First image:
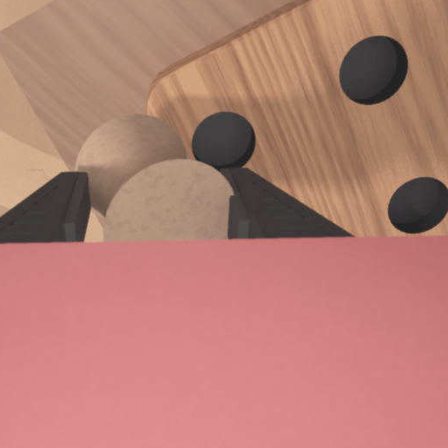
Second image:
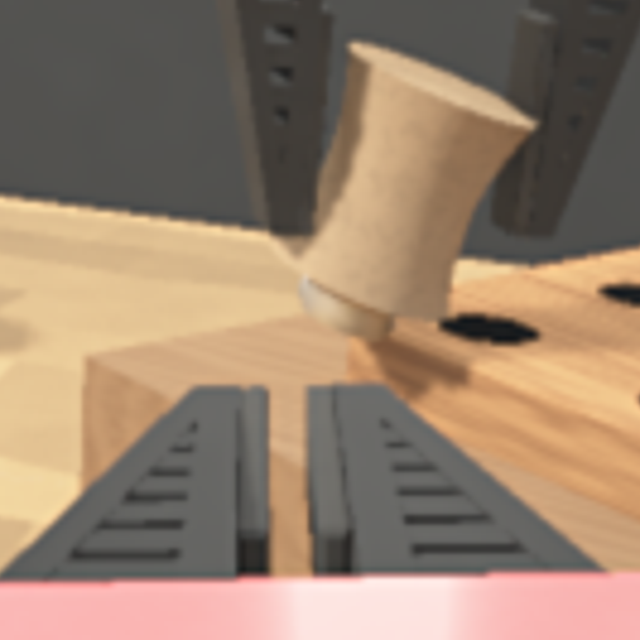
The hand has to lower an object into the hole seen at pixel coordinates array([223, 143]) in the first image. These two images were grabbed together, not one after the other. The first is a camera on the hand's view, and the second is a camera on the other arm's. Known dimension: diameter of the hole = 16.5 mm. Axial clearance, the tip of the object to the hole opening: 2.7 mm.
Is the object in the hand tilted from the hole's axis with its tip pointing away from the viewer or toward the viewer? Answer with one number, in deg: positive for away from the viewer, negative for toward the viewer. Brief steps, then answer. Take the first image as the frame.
Tip at [124, 160]
30 mm back along its center line: [161, 210]
If it were straight, that would be at [120, 204]
The difference has a component of 15.4 px away from the viewer
At about 4.4 px/mm, that's 15.4 / 4.4 = 3.5 mm
Its tail end leans asin(3.5 / 30) = 7° that way, so its tip points toward the viewer
So: -7
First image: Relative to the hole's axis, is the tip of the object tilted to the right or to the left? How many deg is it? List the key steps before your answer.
Tip at [124, 160]
30 mm back along its center line: [161, 210]
If it were straight, that would be at [120, 204]
The difference has a component of 38.2 px to the right
At about 4.72 px/mm, that's 38.2 / 4.72 = 8.1 mm
Its tail end leans asin(8.1 / 30) = 16° that way, so its tip points to the left
So: left, 16°
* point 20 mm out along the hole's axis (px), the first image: [234, 167]
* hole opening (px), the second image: [488, 329]
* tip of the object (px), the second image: [342, 319]
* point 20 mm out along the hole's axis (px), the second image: [506, 202]
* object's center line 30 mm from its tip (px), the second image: [422, 131]
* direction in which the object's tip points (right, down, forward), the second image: [-0.36, 0.83, 0.42]
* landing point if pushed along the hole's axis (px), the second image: [340, 337]
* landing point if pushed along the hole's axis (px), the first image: [125, 157]
